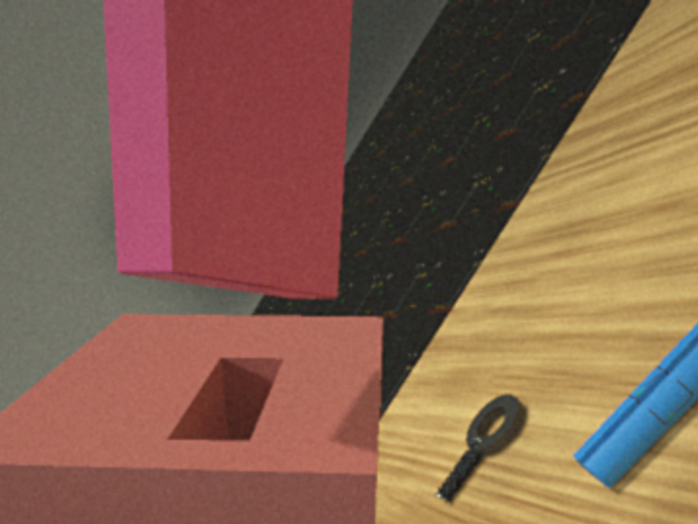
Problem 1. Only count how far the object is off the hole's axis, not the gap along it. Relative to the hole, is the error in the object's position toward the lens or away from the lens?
Toward the lens
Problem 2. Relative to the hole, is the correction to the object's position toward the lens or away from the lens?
Away from the lens
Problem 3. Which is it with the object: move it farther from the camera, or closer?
Move it farther from the camera, 1.7 mm.
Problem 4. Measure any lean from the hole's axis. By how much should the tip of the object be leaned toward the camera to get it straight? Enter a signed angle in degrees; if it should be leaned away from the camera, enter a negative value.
-16°
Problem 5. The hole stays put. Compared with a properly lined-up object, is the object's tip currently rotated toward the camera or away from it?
The tip is rotated 16° toward the camera.
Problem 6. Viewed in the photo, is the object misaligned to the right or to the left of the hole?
Right
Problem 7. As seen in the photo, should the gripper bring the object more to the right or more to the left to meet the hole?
It should bring it more to the left.
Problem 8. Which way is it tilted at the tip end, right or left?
left
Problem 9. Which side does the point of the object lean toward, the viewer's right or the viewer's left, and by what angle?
The viewer's left, 6°
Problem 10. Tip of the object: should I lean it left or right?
Right.
